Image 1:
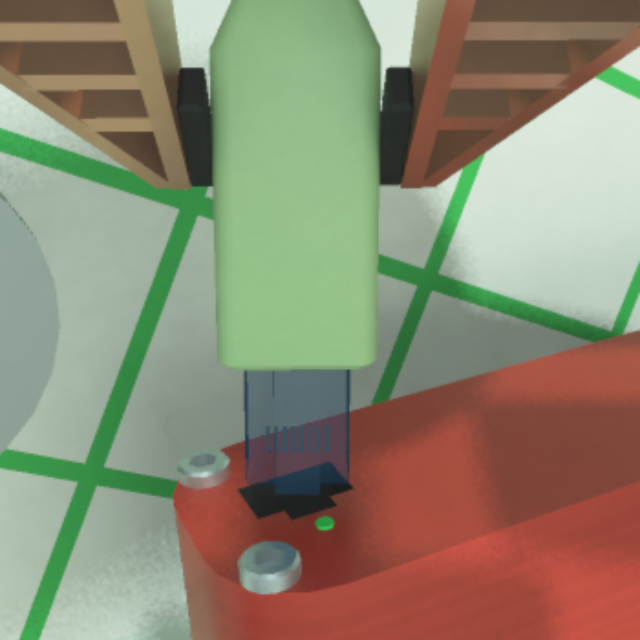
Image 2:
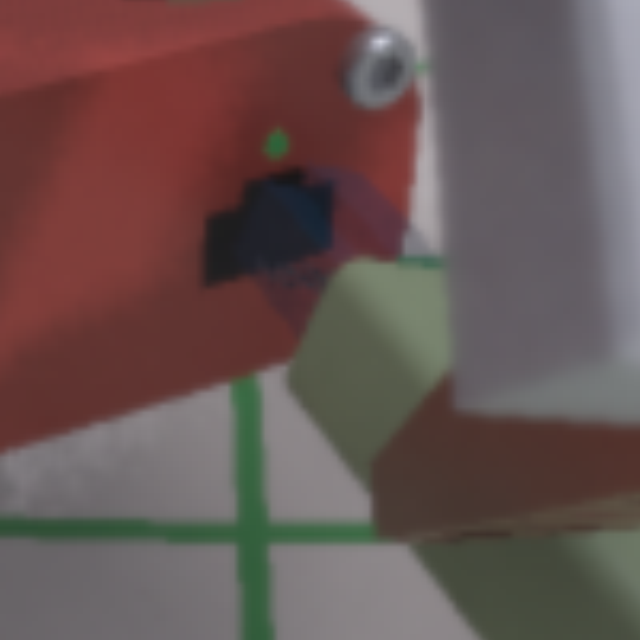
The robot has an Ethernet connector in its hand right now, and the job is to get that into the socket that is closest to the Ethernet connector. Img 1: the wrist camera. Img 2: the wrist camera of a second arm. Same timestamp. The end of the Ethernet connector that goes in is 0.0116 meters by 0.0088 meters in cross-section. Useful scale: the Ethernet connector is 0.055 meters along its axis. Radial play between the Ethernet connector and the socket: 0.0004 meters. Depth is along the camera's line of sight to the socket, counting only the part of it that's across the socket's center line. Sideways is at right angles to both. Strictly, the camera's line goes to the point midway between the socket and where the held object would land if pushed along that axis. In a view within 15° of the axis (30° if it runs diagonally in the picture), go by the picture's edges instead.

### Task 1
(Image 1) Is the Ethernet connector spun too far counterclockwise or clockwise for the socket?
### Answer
Clockwise
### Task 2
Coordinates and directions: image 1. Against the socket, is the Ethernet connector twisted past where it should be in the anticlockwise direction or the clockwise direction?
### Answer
clockwise
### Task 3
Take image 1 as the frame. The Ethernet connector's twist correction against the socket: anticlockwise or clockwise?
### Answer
The twist correction is anticlockwise.
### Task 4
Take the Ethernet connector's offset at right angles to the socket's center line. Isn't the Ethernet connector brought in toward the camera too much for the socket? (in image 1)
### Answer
Yes
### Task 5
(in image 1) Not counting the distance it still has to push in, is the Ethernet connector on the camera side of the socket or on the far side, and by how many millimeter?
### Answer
On the camera side, 3.3 mm.
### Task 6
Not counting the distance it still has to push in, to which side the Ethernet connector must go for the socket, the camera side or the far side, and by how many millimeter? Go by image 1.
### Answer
To the far side, 3.3 mm.
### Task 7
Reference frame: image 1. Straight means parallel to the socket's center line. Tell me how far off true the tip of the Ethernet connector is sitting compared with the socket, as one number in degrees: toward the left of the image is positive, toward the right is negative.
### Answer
5°
